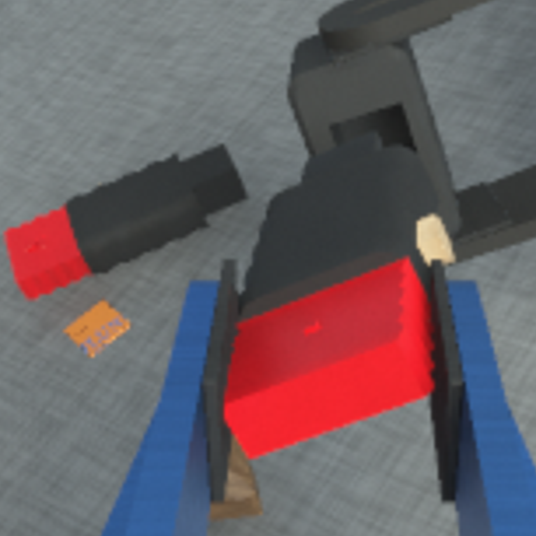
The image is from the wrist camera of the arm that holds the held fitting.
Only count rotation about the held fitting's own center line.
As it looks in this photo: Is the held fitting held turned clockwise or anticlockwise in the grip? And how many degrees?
Anticlockwise, 25 degrees

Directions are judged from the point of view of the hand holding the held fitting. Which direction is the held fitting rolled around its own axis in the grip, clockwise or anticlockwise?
Anticlockwise

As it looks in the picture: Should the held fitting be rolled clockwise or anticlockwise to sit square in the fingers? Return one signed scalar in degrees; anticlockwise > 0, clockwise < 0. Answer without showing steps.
-25
